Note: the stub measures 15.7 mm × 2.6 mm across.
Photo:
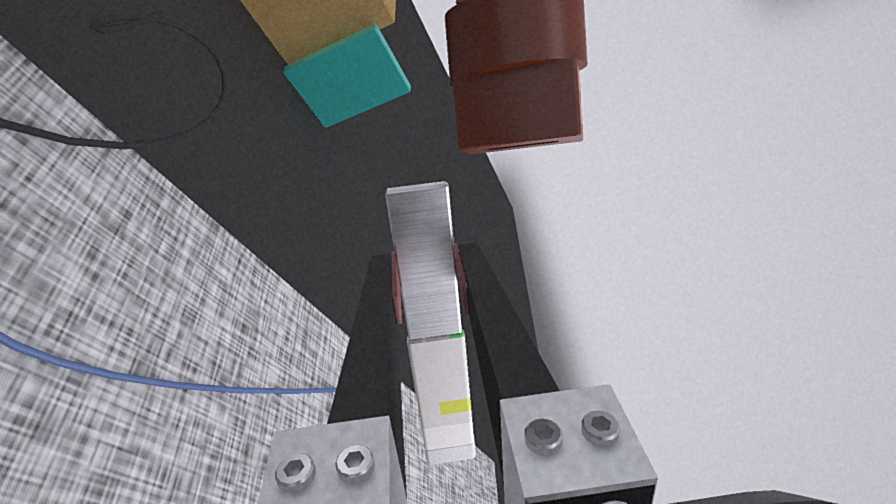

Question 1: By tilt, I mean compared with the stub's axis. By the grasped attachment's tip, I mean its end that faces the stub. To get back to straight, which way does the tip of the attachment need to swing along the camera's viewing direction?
Away from the camera
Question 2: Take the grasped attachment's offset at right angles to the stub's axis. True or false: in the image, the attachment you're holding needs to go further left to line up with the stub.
True
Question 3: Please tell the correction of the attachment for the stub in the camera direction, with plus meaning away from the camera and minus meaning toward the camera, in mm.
+4.6 mm
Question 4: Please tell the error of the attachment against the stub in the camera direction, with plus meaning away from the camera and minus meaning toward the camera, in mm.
-4.6 mm
